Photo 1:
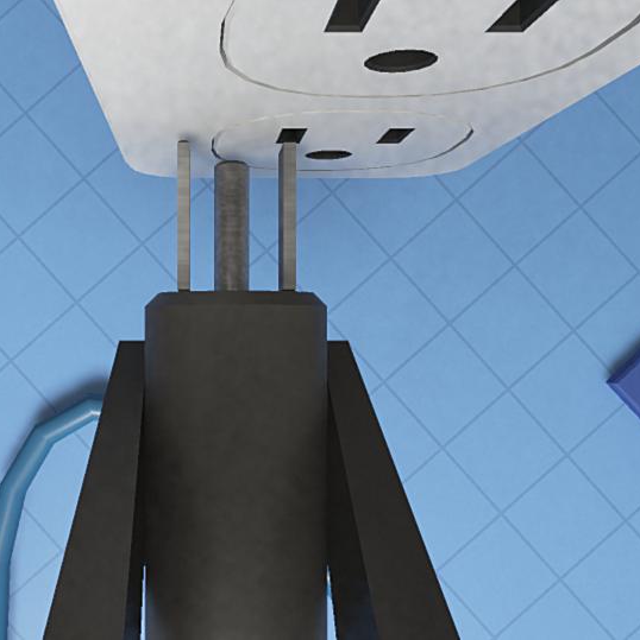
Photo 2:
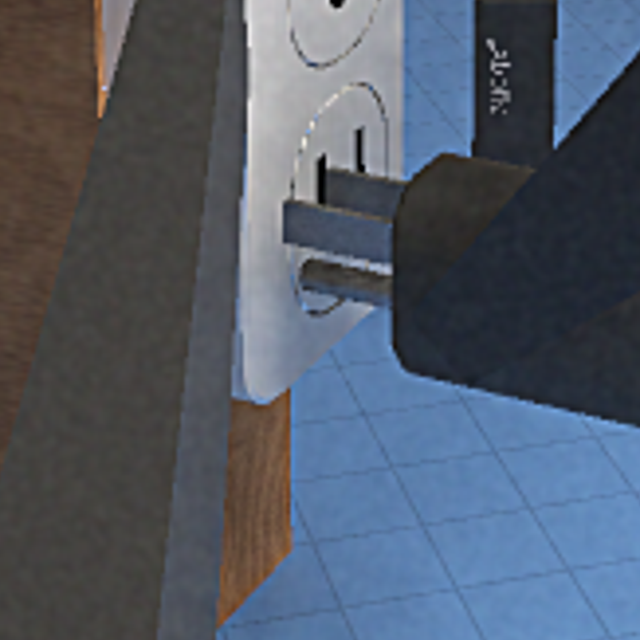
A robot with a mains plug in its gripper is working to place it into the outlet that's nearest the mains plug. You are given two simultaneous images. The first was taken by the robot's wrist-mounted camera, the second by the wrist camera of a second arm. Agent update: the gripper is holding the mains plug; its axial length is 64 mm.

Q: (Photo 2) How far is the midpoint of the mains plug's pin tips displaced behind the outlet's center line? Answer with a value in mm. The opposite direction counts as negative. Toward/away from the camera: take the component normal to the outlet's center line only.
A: -11.5
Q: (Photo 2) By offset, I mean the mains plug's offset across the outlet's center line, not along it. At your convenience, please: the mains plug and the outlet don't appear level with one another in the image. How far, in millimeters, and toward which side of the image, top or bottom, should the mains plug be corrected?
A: Toward the top, 6.4 mm
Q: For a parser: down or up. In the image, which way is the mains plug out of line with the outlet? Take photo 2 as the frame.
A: down
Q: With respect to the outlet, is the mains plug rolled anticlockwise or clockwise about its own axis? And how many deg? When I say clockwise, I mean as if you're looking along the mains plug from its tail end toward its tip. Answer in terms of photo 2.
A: 0°
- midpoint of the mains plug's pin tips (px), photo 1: (233, 154)
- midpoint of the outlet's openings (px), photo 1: (335, 145)
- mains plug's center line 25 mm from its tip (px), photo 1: (233, 346)
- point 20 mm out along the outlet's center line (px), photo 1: (335, 300)
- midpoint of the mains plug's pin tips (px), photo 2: (305, 236)
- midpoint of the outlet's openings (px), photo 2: (340, 198)
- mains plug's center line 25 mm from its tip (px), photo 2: (462, 269)
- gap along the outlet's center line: 1.0 mm
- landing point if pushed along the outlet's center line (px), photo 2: (298, 234)
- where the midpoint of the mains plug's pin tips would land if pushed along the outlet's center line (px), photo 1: (233, 146)
